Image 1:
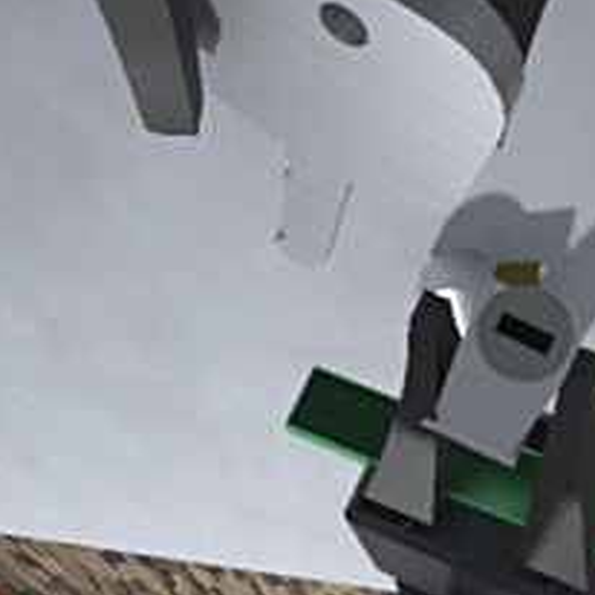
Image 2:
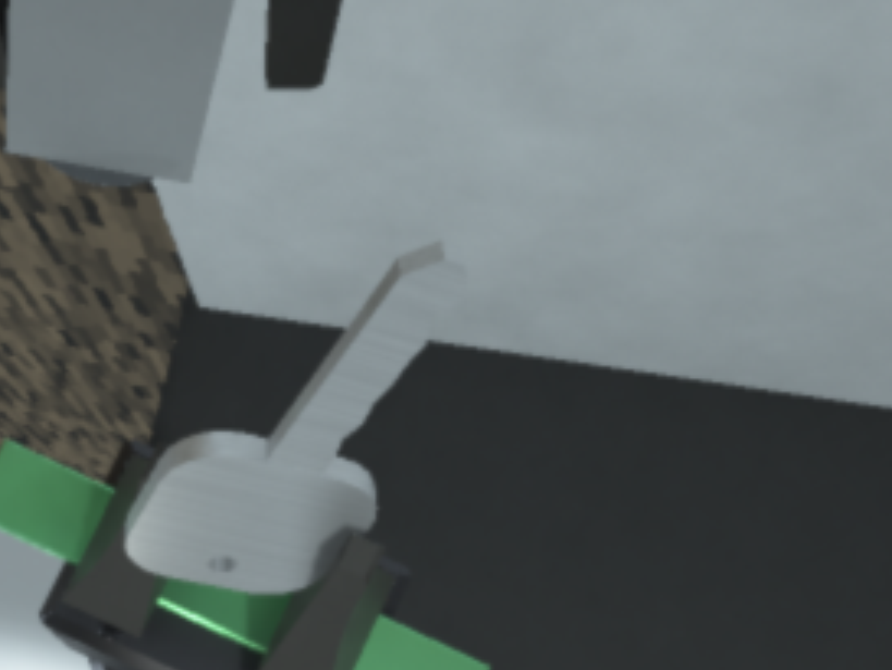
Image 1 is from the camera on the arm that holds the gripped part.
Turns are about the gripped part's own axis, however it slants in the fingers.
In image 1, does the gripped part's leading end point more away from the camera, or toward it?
away

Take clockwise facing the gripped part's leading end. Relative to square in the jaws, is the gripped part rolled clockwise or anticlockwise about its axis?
anticlockwise

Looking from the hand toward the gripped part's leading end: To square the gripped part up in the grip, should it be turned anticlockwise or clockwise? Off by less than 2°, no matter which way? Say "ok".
anticlockwise
